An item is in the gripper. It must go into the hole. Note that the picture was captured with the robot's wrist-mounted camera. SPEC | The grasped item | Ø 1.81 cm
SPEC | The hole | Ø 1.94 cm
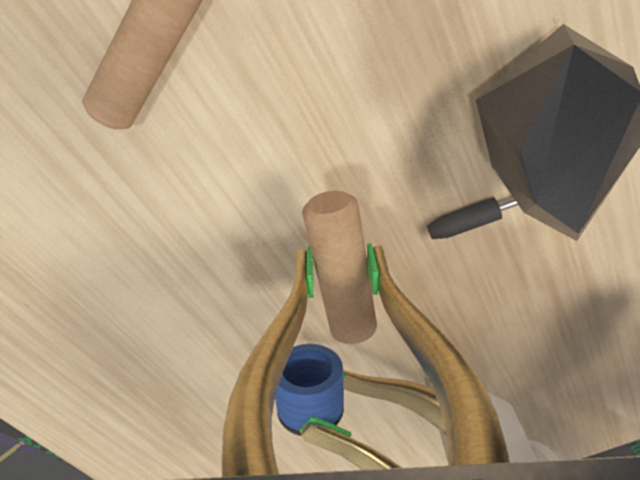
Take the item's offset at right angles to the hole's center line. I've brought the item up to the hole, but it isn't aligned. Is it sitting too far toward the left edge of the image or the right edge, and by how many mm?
The right edge, 18.3 mm
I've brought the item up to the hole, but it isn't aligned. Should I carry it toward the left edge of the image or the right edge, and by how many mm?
The left edge, 18.3 mm
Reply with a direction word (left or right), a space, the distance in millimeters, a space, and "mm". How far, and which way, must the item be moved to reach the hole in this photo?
left 18.3 mm
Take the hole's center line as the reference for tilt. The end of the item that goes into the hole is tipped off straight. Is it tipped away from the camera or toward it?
away
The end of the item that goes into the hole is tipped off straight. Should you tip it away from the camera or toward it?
toward
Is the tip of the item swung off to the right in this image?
Yes.
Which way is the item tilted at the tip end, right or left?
Right
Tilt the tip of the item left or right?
Left
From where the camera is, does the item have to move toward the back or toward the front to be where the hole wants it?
front
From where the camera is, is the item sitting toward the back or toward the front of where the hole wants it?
back
